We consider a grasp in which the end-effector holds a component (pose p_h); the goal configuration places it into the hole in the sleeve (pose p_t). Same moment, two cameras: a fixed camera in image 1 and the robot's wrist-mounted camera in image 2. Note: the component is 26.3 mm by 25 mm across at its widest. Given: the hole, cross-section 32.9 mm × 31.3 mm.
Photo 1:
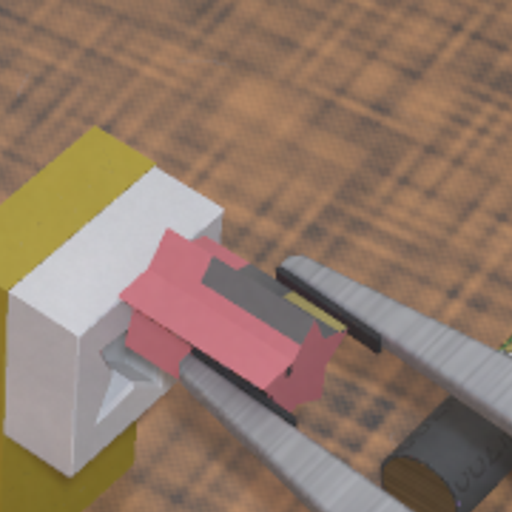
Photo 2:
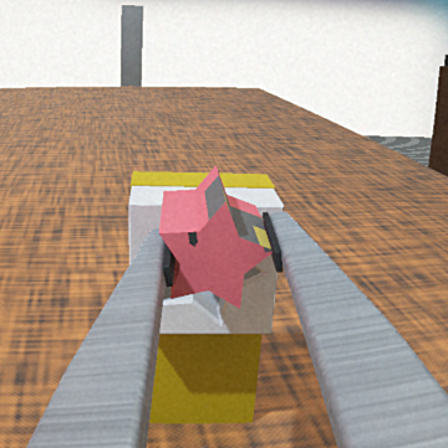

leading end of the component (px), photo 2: (207, 212)
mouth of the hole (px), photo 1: (147, 345)

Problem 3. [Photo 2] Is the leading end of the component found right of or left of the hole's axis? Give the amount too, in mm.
right, 4 mm

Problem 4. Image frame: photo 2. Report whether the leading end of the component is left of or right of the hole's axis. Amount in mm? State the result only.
right, 4 mm

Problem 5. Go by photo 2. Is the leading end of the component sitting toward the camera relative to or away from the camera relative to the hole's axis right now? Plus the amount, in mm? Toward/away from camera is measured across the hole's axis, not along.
toward, 19 mm
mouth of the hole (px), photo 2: (204, 272)
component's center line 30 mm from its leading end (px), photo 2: (213, 250)
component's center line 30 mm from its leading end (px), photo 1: (279, 359)
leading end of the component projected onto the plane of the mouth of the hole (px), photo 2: (206, 210)
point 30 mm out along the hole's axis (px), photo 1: (266, 421)

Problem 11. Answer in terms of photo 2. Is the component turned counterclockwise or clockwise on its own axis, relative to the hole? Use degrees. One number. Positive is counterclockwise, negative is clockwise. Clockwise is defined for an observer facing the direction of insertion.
10.3

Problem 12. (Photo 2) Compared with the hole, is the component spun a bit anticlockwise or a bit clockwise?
anticlockwise
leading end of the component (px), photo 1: (158, 282)

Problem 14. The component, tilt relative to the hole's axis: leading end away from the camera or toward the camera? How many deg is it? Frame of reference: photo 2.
away, 1.9 degrees

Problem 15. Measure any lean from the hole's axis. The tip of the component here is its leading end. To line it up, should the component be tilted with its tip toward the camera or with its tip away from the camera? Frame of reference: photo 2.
Tilt it 1.9° with its tip toward the camera.
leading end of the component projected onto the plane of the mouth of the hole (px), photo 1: (152, 278)
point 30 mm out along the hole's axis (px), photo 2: (211, 322)
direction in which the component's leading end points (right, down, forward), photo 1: [-0.72, -0.53, 0.45]

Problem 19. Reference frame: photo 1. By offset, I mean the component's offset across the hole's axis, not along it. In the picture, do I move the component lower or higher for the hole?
Move it lower in the picture.

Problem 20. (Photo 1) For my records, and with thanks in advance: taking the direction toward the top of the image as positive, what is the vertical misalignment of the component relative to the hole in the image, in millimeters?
+11 mm
